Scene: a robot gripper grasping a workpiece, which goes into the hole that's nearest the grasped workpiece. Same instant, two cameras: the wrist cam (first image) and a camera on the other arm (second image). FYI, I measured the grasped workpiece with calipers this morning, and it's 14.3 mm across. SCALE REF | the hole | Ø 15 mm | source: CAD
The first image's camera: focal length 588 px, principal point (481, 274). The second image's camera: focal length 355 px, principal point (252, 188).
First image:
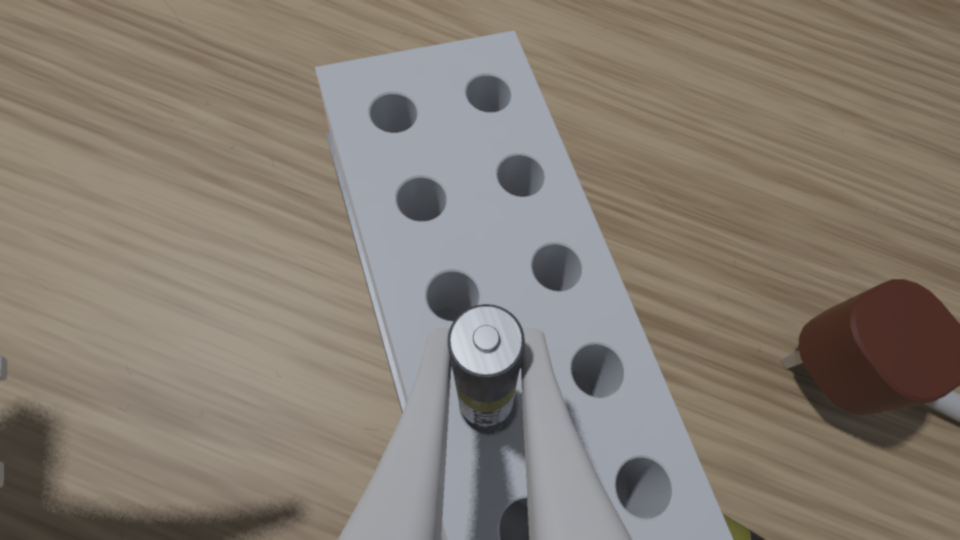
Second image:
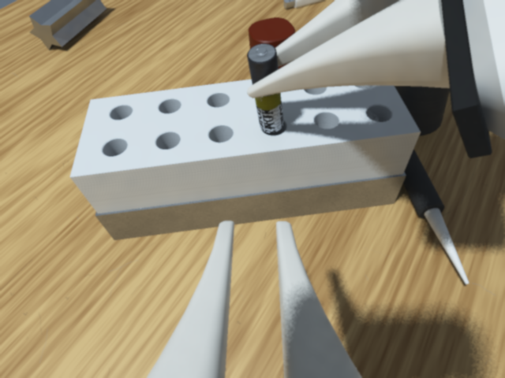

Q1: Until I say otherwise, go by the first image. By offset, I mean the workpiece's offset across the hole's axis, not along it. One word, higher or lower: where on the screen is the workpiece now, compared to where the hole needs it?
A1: higher
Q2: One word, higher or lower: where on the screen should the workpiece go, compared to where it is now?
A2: lower
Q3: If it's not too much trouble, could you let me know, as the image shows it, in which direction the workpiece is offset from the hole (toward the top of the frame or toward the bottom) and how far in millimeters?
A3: Toward the top of the frame, 1.1 mm
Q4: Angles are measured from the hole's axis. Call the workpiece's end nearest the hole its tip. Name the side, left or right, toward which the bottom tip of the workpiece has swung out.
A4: right
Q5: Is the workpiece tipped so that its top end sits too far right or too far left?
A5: left
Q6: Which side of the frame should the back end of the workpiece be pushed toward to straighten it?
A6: Right
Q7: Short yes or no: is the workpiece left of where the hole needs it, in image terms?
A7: Yes
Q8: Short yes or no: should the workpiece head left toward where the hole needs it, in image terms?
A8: No
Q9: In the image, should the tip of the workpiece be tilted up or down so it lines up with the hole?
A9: up
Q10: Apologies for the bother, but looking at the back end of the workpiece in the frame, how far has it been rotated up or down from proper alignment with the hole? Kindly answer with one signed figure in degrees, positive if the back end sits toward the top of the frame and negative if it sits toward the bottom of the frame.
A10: +3°
